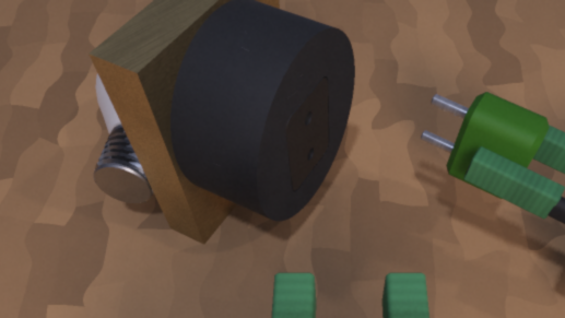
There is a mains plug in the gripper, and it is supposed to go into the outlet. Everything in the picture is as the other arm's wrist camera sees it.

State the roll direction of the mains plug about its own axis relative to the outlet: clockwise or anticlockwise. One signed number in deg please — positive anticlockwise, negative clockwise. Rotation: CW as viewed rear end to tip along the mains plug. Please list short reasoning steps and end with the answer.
Across its tip, its midline runs from [421, 138] to [434, 94]
Matched to the outlet, that would run from [421, 138] to [434, 94]
So it's rolled about 0°
Final answer: 0
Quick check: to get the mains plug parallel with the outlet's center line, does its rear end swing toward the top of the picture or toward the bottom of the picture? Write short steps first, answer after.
Tip at [427, 117]
30 mm back along its center line: [495, 148]
If it were straight, that would be at [497, 143]
The difference has a component of 5.4 px toward the bottom of the picture
At about 2.71 px/mm, that's 5.4 / 2.71 = 2.0 mm
Its rear end leans asin(2.0 / 30) = 4° that way, so its tip points toward the top of the picture
Final answer: Up
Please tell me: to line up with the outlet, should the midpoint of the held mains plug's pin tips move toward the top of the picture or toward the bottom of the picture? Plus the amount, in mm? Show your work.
Tip at [427, 117], outlet at [309, 136]
Gap along the axis ≈ 38.2 mm
Pushed straight in, it lands at [344, 87]
Its miss has a component of 59.0 px toward the top of the picture
Scale that way ≈ 2.54 px/mm
Offset = 59.0 / 2.54 = 23.2 mm
Final answer: 23.2 mm down
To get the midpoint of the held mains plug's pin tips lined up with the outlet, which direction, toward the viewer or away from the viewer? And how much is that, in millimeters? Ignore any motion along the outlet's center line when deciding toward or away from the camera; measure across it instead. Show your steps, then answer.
Tip at [427, 117], outlet at [309, 136]
Gap along the axis ≈ 38.2 mm
Pushed straight in, it lands at [344, 87]
Its miss has a component of 17.5 px away from the viewer
Scale that way ≈ 0.92 px/mm
Offset = 17.5 / 0.92 = 19.0 mm
Final answer: 19.0 mm toward
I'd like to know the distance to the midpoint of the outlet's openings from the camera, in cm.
21.7 cm
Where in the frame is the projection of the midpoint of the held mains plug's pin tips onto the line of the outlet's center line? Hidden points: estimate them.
[395, 171]
